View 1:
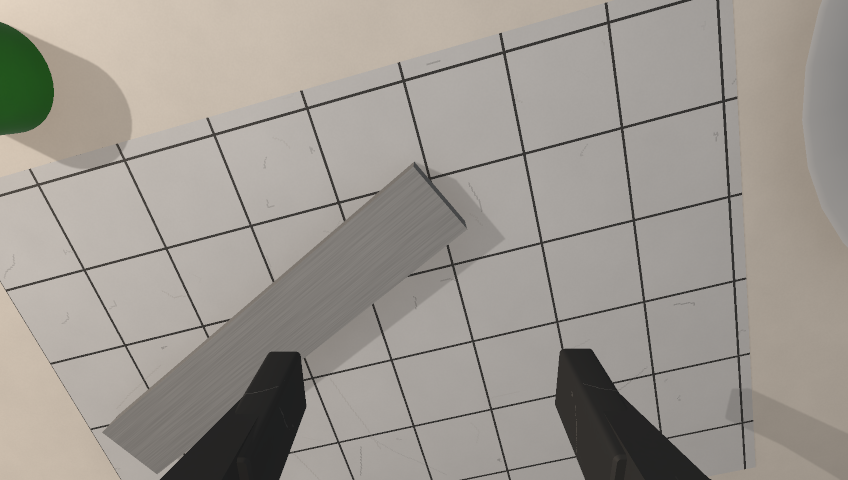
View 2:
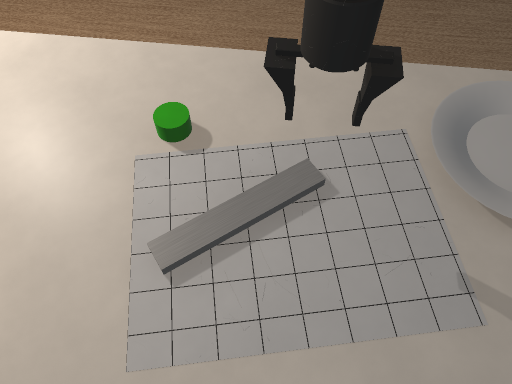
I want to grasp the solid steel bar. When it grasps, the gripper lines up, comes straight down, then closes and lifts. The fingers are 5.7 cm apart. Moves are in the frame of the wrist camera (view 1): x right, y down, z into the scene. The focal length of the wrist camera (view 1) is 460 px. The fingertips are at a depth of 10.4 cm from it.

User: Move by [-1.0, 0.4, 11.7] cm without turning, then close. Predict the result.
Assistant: A finger hits the solid steel bar on the way in.

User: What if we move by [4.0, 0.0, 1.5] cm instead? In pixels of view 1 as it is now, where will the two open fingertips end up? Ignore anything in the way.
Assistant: [471, 361] and [692, 359]

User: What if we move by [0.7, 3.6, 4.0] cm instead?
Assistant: [360, 453] and [542, 452]

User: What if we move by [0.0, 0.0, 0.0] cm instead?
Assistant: [303, 380] and [556, 377]

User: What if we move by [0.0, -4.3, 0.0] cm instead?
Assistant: [304, 189] and [556, 185]

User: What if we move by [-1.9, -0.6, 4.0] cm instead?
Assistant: [275, 321] and [457, 319]

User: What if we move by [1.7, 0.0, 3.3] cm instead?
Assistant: [390, 346] and [583, 344]
